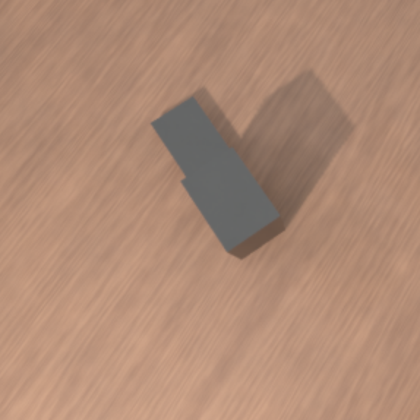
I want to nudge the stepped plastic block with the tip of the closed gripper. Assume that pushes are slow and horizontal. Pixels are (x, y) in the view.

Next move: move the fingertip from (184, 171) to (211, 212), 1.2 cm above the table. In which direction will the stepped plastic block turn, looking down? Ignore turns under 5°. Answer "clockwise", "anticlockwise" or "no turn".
anticlockwise
